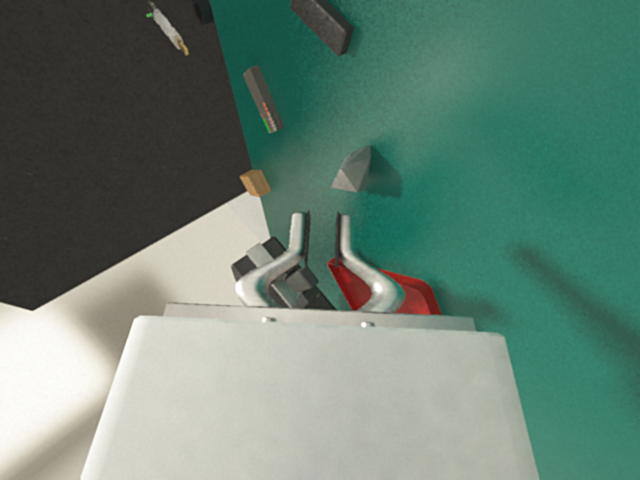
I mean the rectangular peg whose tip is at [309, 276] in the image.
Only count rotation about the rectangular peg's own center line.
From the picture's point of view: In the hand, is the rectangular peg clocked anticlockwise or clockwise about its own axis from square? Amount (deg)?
0°
